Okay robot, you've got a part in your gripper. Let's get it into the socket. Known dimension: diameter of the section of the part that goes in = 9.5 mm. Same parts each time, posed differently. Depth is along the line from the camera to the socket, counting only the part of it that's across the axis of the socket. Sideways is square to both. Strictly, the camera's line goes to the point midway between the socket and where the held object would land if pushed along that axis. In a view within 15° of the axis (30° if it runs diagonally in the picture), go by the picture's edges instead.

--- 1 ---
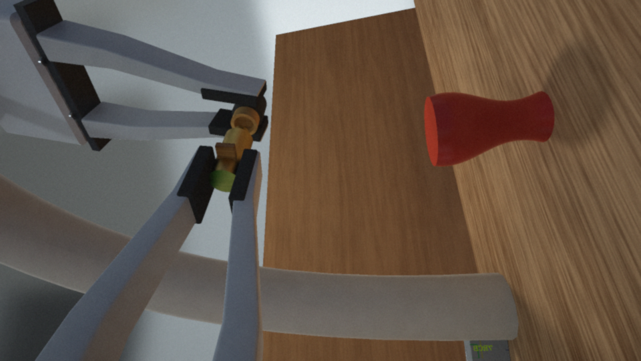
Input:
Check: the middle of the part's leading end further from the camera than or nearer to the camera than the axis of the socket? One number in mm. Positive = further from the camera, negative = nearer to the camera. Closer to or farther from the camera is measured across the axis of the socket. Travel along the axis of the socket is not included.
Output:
0.0

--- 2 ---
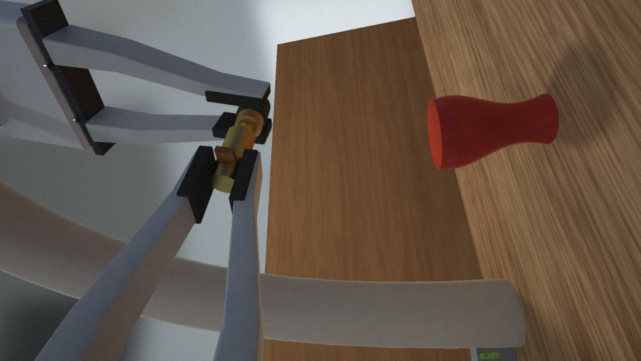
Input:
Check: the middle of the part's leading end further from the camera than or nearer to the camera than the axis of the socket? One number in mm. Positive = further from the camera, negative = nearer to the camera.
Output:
-3.6
